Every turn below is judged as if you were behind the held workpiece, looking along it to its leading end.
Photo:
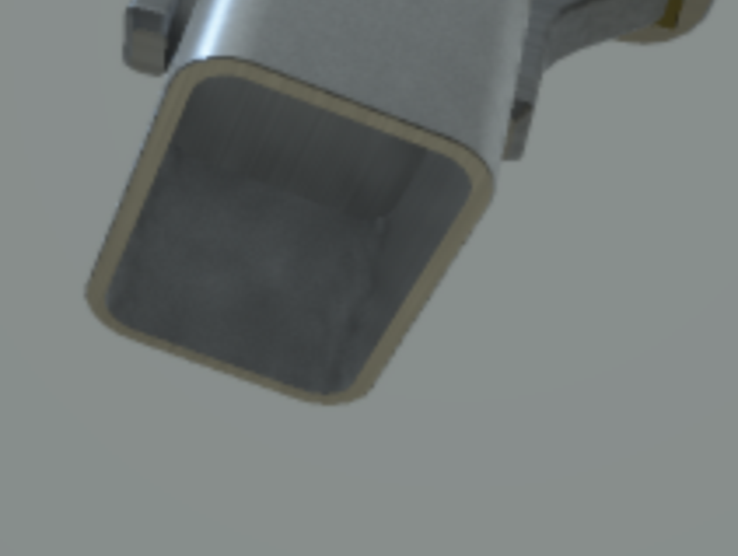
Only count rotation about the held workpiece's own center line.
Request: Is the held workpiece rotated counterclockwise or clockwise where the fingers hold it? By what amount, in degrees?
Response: 13° counterclockwise

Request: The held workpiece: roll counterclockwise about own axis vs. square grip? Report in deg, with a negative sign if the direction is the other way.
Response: +13
